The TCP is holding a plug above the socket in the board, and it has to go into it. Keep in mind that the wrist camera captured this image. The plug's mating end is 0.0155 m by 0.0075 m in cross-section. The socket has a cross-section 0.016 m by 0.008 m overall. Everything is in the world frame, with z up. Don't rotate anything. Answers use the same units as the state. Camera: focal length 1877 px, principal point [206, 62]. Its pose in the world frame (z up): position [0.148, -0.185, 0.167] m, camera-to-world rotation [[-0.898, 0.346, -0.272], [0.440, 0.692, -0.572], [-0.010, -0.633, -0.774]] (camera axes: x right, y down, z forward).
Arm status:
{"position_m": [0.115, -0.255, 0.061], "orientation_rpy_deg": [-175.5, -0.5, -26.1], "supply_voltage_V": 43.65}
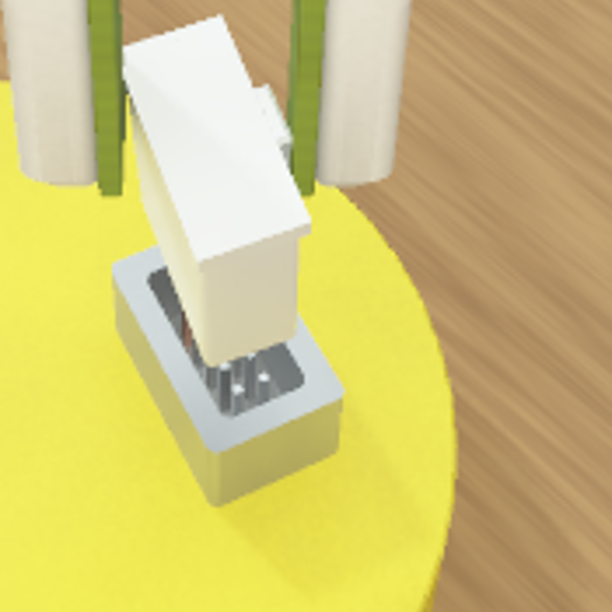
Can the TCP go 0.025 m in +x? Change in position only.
[0.025, 0.000, 0.000]
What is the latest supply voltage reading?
43.65 V
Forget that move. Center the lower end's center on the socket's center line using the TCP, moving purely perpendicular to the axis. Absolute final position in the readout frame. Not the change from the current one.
[0.113, -0.258, 0.061]
